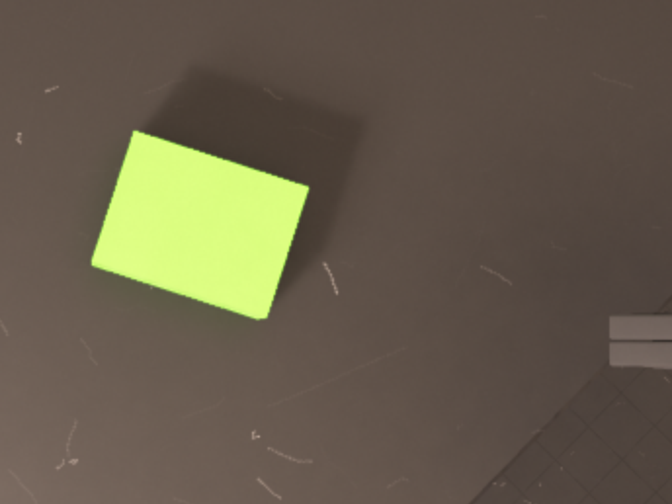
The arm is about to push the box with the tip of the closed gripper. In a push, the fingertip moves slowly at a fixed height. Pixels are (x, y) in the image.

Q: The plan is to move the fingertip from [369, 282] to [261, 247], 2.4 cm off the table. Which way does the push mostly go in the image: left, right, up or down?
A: left

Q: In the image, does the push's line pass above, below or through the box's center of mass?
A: Through it

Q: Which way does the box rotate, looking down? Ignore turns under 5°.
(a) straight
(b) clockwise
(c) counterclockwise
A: a
